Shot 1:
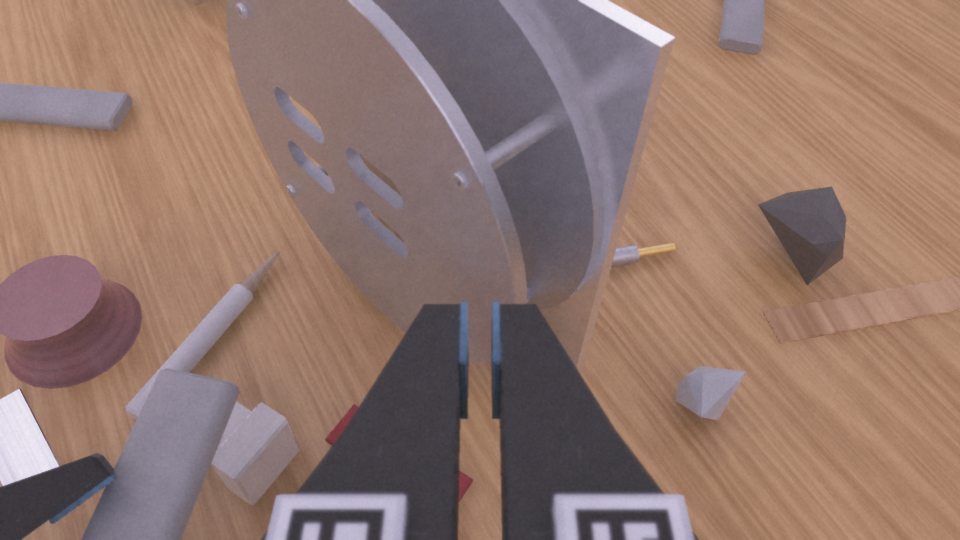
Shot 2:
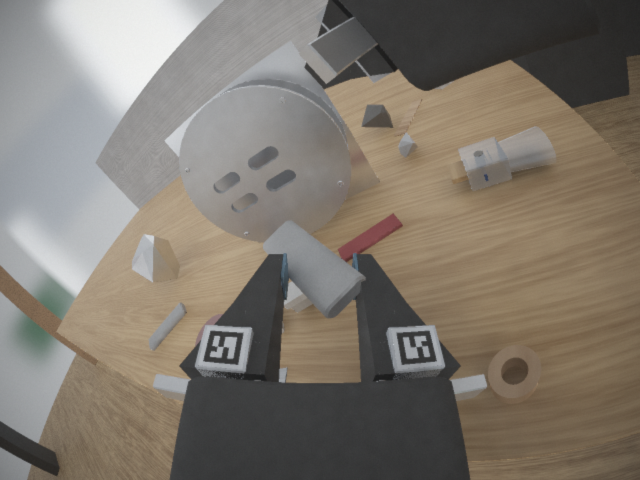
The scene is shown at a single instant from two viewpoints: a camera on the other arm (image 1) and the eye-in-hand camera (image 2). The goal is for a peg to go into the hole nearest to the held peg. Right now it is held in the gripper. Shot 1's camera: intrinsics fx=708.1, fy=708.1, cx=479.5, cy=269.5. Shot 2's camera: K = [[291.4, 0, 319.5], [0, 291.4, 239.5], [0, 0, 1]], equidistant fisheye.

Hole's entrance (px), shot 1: [380, 228]
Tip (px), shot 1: [201, 378]
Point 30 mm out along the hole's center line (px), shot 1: [304, 279]
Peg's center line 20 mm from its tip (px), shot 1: [170, 448]
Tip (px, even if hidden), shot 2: [278, 235]
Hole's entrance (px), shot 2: [280, 180]
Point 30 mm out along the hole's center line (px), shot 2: [275, 201]
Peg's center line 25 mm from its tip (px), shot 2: [299, 254]
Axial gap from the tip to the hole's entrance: 70 mm
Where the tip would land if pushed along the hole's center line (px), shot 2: [289, 177]
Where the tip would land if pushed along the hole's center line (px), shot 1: [396, 245]
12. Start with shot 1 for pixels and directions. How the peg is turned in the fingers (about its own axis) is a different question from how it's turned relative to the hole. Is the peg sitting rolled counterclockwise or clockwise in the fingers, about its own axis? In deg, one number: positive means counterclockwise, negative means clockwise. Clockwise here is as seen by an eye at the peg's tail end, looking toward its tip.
33
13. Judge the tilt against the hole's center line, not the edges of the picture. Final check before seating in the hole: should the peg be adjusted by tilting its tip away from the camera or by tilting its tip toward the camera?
It should be adjusted by tilting its tip 14° toward the camera.
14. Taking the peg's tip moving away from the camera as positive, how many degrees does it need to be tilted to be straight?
-14°
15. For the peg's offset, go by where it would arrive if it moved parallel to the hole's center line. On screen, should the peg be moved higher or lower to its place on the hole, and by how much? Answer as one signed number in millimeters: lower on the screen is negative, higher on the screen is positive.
+7 mm
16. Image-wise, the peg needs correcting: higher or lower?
Higher
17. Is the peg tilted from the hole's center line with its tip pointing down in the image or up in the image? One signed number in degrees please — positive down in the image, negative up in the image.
-32
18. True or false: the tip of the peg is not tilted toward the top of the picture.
False
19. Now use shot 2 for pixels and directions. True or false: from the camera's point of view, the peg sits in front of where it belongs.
True
